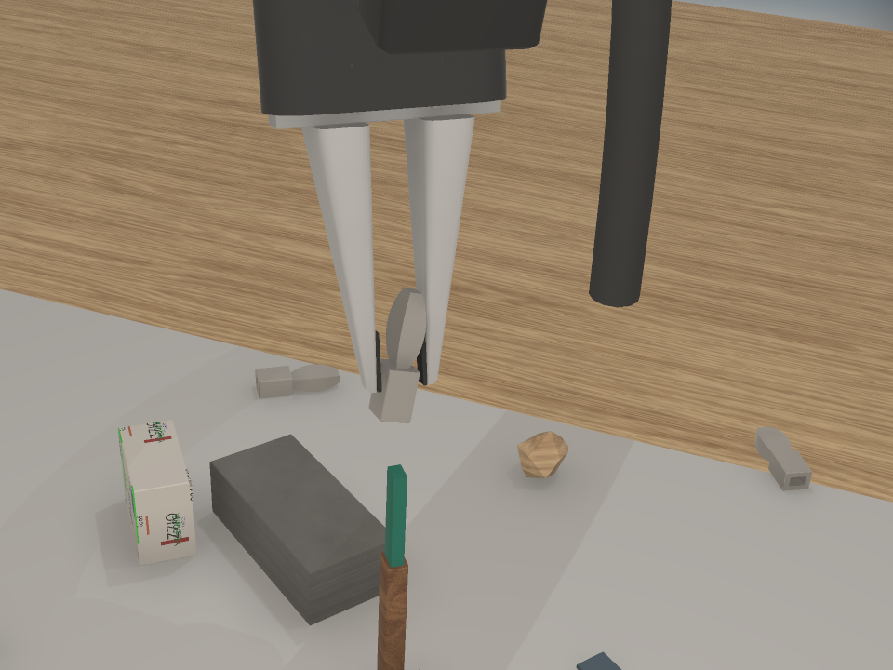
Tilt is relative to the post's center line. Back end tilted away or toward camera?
away
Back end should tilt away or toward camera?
toward
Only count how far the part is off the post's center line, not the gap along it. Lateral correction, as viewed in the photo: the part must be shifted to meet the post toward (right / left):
Right
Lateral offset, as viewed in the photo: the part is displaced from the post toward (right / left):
Left
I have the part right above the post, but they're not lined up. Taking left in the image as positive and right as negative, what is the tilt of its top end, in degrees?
-8.6°
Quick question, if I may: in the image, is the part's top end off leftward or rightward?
It is off 8.6° rightward.
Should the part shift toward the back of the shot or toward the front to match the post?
Toward the back
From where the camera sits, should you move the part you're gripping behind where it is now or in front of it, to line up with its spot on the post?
Behind
